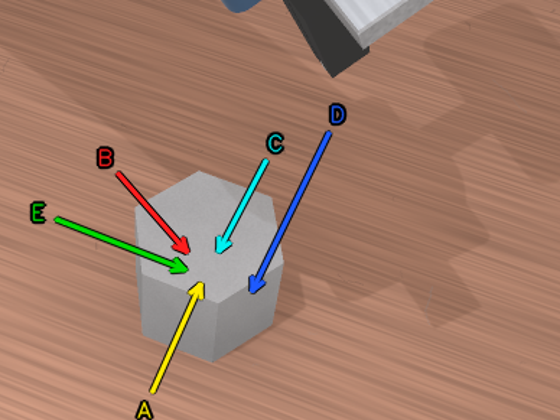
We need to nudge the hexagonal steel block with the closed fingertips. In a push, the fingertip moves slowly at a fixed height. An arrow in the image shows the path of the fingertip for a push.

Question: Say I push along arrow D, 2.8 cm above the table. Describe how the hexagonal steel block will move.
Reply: It slides, and turns clockwise by about 55° (seen from above).
